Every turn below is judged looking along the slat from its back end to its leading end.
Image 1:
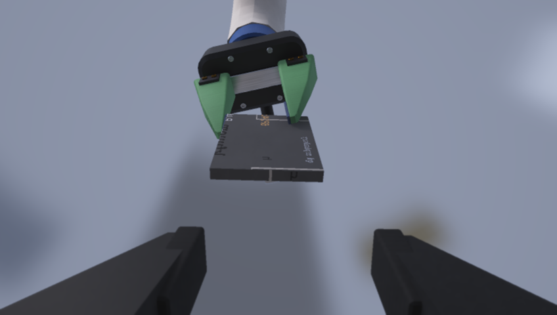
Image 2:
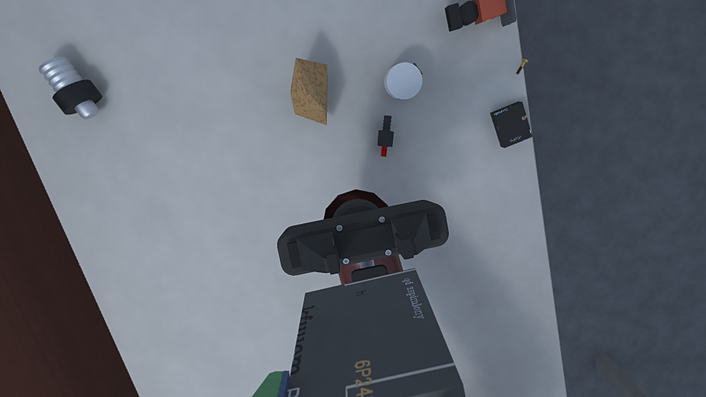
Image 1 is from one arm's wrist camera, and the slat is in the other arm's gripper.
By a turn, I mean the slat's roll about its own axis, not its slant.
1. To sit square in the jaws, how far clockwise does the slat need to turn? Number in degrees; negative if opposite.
+14
